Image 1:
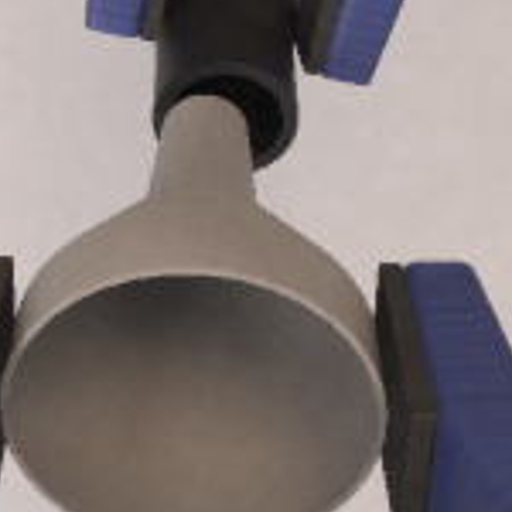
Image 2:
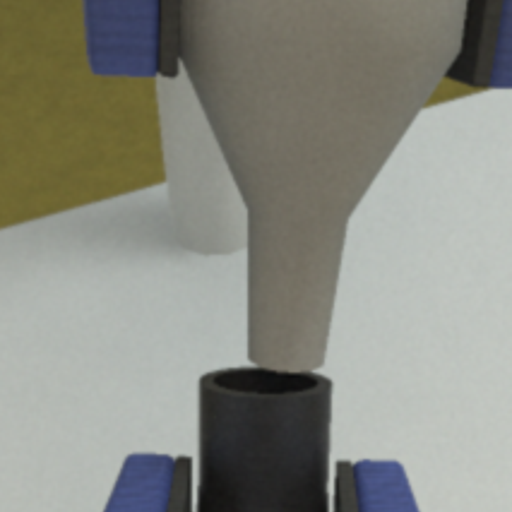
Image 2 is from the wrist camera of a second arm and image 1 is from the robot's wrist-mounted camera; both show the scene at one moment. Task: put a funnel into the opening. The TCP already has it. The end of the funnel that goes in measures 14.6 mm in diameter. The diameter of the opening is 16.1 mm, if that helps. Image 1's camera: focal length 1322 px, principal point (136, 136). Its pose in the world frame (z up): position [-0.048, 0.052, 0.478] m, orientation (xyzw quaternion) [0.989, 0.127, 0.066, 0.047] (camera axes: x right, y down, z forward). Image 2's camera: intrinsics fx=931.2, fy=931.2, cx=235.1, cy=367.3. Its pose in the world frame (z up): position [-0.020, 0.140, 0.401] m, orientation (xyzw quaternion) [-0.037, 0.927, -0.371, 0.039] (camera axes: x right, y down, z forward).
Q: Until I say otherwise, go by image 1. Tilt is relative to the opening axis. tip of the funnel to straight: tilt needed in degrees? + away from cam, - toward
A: -6.7°
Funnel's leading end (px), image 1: (204, 132)
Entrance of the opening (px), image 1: (225, 121)
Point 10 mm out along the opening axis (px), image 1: (226, 167)
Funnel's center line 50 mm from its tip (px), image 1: (192, 382)
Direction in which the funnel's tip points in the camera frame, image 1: [0.07, -0.53, 0.84]
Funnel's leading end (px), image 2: (285, 359)
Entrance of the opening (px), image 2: (265, 381)
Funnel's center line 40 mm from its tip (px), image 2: (309, 84)
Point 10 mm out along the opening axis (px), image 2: (267, 316)
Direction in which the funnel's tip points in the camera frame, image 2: [-0.06, 0.94, 0.33]
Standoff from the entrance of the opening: 3.5 mm
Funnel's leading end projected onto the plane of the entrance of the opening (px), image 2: (285, 381)
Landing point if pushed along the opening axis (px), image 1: (204, 116)

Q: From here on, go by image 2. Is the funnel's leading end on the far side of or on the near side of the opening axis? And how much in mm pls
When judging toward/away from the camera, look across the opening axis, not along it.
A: Near side, 0.1 mm

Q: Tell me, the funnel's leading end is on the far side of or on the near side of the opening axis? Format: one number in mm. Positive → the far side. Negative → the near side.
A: -0.1
